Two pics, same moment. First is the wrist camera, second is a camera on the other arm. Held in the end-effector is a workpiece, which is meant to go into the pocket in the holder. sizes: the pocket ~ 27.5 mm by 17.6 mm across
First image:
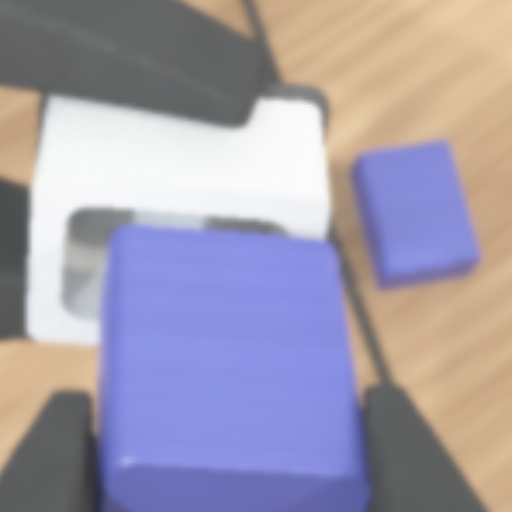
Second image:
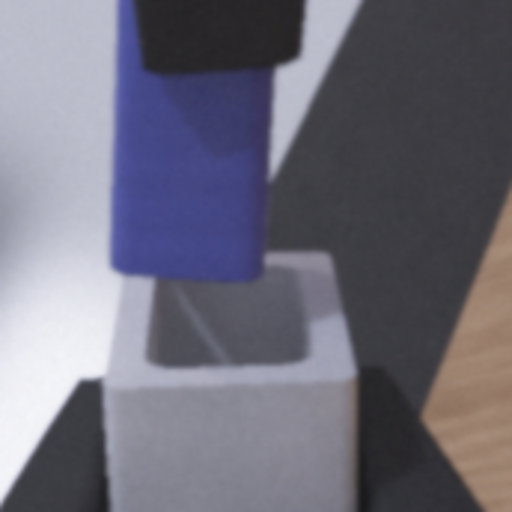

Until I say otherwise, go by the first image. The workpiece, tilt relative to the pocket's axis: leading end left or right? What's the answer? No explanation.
left
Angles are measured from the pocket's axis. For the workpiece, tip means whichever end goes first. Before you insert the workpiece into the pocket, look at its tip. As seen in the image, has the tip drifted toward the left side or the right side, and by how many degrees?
The left side, 3 degrees
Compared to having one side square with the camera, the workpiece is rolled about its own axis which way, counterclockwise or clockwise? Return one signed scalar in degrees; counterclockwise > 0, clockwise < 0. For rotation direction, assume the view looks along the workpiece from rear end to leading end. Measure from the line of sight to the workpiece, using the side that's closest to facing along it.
-11
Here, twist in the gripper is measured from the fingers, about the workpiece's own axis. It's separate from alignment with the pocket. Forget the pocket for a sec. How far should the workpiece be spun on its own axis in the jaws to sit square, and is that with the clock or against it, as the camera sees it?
10 degrees against the clock
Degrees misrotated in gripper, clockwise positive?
+10°
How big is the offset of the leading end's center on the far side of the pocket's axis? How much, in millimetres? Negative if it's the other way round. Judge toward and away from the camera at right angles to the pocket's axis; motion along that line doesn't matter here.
-3.5
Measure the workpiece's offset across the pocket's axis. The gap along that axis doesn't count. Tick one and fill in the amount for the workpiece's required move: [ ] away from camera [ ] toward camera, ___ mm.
Away from camera, 3.5 mm
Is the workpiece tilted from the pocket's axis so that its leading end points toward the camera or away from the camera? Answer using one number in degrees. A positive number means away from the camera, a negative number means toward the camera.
-5
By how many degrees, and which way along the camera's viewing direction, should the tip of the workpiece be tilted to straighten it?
5° away from the camera
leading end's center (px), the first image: (216, 282)
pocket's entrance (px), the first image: (174, 271)
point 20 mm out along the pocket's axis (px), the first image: (169, 382)
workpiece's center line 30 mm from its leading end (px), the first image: (229, 486)
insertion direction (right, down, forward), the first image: [0.01, -0.53, 0.85]
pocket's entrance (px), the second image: (228, 312)
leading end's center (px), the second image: (192, 243)
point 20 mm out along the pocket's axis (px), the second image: (222, 140)
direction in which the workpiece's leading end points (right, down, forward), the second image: [-0.05, 0.97, 0.22]
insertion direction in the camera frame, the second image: [0.03, 0.96, 0.28]
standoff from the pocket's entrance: 6.6 mm
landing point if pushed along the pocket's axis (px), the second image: (194, 296)
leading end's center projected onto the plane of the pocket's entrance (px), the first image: (216, 248)
